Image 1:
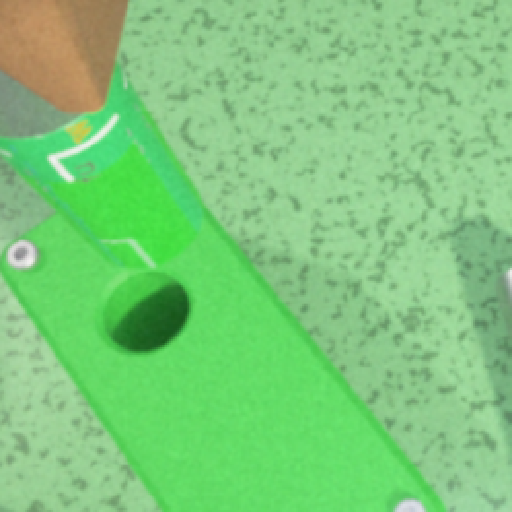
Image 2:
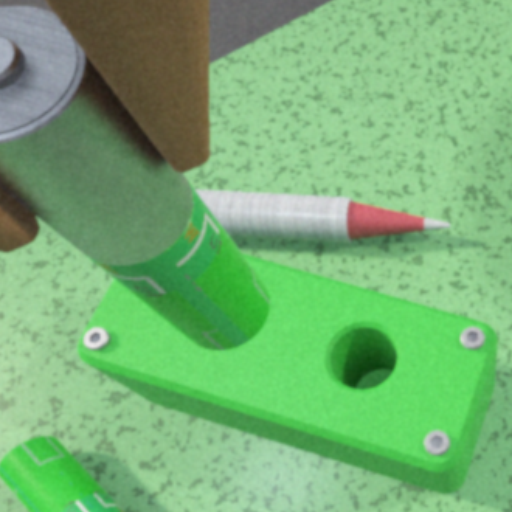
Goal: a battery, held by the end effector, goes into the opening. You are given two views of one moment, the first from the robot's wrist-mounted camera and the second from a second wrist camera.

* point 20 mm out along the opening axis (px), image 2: (345,318)
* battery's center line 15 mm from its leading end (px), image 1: (95,154)
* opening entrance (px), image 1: (144,309)
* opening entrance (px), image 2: (363,356)
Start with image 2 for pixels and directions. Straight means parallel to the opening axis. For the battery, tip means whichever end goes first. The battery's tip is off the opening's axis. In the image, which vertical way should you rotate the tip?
Down
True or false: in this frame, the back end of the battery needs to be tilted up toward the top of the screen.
True
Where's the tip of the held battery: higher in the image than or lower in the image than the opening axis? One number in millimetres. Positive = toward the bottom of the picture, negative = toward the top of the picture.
7
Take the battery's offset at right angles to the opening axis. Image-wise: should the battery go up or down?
Up
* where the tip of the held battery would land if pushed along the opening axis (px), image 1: (236,318)
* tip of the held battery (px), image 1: (146,218)
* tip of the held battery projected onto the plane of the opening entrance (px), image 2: (294,387)
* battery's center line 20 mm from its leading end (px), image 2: (166,246)
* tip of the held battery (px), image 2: (225,308)
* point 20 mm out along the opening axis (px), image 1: (91,265)
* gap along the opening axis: 40 mm
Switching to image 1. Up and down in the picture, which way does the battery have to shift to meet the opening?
Up
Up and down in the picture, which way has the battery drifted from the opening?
Down
